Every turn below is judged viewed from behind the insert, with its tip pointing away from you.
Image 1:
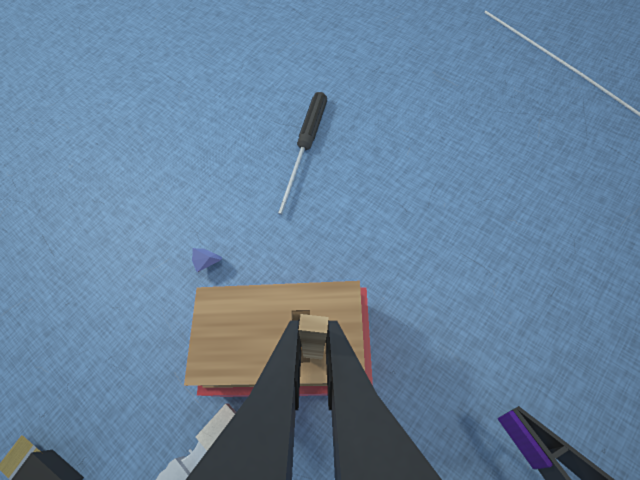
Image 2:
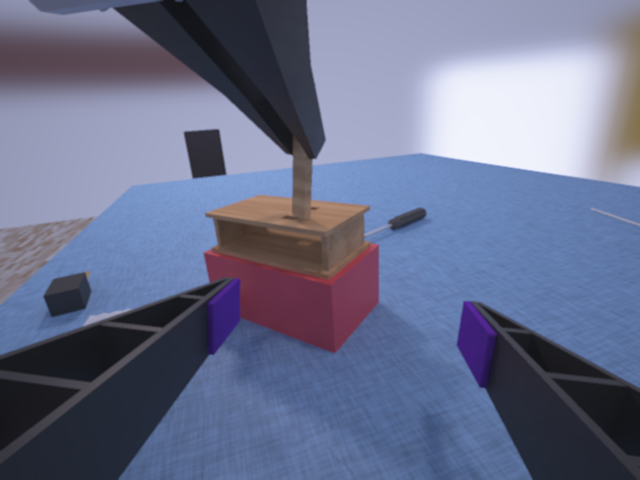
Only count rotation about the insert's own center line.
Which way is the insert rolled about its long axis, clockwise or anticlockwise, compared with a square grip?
Clockwise
